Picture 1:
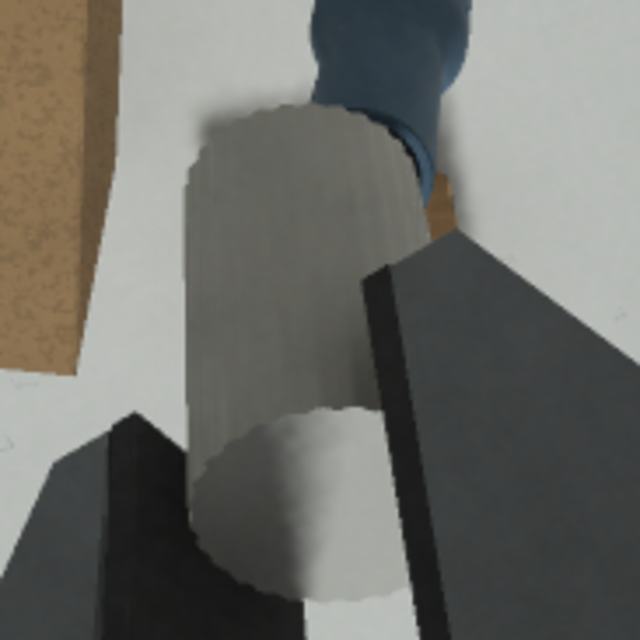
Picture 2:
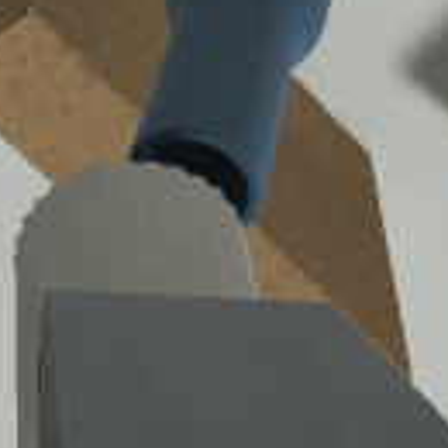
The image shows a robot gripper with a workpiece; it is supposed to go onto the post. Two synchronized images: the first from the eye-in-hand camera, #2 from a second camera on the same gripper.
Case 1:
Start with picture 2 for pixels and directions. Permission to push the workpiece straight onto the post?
No. Tilt the workpiece's tail end 18° to the left and 4° away from the viewer, pivoting on its leading end. Shift the workpiece 3.0 mm to the right and 2.9 mm toward the viewer. Then push it straight on.
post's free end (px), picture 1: (363, 172)
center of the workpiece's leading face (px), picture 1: (300, 194)
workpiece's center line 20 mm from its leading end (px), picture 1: (330, 441)
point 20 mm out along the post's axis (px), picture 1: (333, 340)
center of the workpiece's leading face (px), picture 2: (129, 251)
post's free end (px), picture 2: (192, 185)
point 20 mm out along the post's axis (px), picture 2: (131, 398)
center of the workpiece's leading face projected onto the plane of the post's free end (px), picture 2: (146, 199)
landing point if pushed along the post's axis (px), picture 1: (310, 155)
